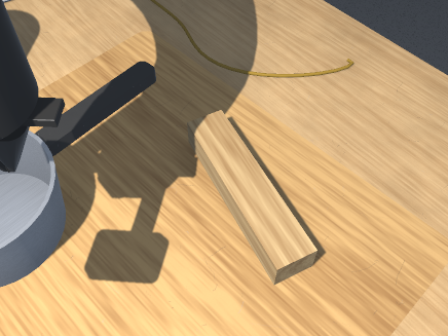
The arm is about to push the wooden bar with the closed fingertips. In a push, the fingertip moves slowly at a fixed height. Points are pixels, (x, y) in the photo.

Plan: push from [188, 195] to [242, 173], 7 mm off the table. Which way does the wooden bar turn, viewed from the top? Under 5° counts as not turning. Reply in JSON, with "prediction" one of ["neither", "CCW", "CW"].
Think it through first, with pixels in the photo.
In the photo, it goes mostly right.
The center of mass is at [245, 189]. Projected to the push's height, it's at [244, 194].
The push's line passes above the center of mass.
Pushing right, above the center of mass, turns it clockwise.
Answer: {"prediction": "CW"}
